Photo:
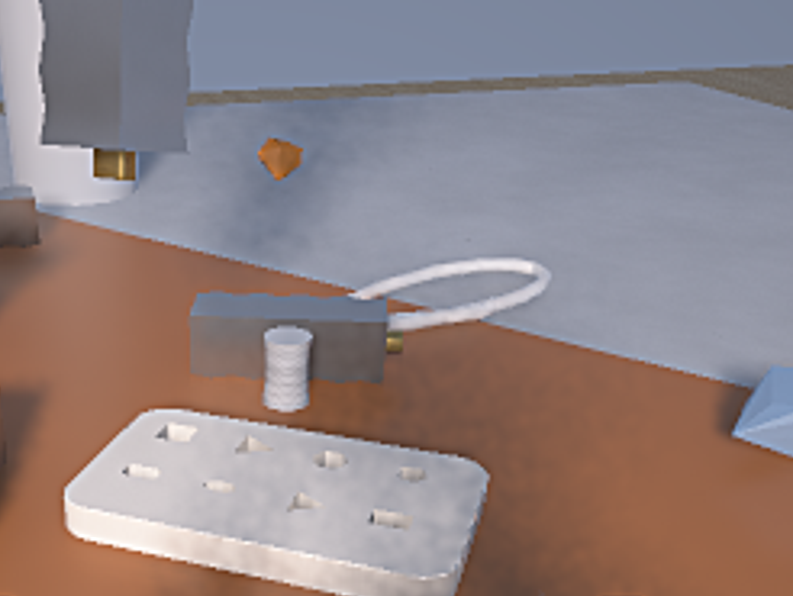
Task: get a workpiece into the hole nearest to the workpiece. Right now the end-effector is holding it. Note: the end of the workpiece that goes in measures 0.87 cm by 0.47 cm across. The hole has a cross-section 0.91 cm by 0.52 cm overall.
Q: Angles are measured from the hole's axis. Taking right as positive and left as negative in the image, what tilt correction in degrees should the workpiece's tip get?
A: 5°
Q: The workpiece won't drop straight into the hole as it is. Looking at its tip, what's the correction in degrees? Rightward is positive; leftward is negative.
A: +5°
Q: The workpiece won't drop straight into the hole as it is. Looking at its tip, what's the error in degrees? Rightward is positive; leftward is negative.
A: -5°
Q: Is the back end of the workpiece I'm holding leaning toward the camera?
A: No.
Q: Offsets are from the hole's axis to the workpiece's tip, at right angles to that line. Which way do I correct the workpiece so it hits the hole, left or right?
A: right
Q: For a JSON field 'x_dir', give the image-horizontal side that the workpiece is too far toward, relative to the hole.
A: left
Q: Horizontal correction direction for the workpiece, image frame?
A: right
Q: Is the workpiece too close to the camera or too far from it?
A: Too close
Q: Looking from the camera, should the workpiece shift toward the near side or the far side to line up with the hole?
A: Far side
